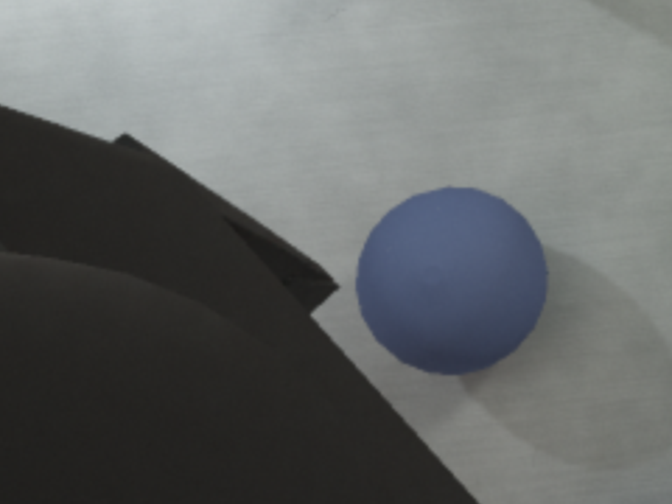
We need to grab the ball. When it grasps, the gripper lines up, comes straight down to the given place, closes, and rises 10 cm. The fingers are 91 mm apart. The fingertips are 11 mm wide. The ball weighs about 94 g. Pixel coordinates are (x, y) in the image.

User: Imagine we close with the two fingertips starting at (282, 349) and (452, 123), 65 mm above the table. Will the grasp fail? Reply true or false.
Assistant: true
